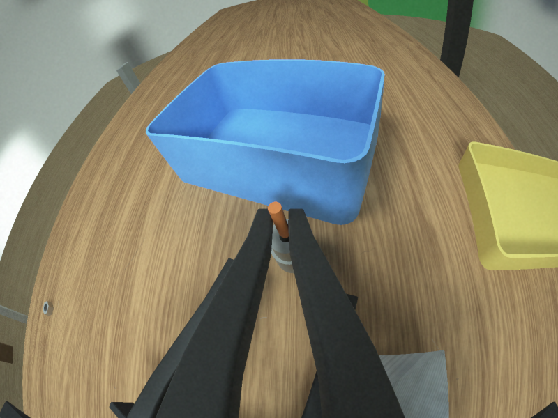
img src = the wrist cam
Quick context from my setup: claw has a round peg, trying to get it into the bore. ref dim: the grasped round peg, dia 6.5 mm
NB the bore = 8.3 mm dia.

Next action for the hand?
It's lined up and straight, so push it straight in.
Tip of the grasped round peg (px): (285, 234)
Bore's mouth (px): (286, 235)
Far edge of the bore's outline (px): (284, 230)
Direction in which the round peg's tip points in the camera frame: [0.19, 0.52, 0.83]
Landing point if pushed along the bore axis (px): (286, 236)
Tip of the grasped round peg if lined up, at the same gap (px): (285, 233)
